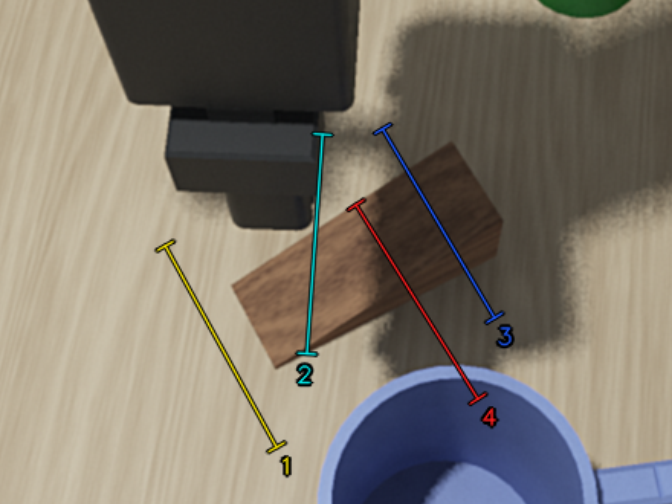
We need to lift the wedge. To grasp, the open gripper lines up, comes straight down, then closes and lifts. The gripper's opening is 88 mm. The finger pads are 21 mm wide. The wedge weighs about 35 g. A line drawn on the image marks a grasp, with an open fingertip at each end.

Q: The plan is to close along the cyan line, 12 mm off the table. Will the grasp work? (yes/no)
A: no
